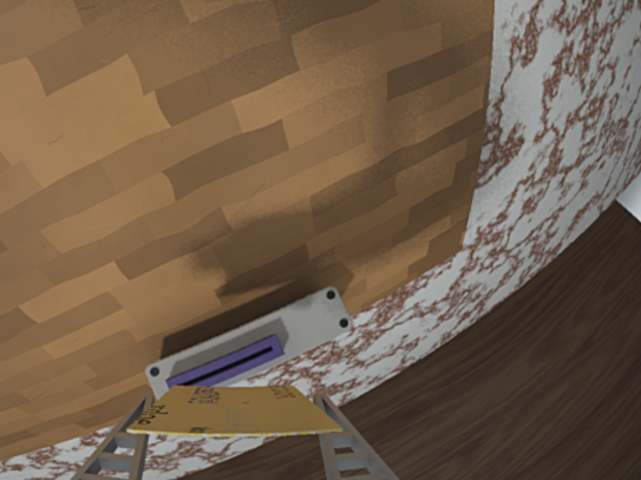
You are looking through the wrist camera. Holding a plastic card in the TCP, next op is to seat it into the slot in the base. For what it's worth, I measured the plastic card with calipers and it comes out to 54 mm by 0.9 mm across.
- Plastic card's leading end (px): (233, 387)
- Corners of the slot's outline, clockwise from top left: (177, 385), (271, 345), (273, 349), (178, 389)
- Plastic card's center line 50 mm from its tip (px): (233, 408)
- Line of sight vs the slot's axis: 6°
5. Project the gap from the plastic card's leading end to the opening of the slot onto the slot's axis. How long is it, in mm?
Can't tell exactly from nearly end-on: probably 20 to 43 mm. A look from the side would settle it.
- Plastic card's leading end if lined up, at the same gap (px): (223, 376)
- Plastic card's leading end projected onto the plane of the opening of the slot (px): (233, 378)
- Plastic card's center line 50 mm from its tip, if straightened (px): (233, 408)
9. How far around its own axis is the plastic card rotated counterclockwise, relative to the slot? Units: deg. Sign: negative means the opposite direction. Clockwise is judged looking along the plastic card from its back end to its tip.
-24
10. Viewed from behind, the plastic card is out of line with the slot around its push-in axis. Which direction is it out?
Clockwise
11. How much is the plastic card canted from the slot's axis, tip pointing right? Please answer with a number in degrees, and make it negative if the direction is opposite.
0
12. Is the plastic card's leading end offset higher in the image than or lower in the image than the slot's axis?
Lower
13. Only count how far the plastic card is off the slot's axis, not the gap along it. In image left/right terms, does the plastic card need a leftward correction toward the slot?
Yes
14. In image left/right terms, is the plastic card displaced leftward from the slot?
No
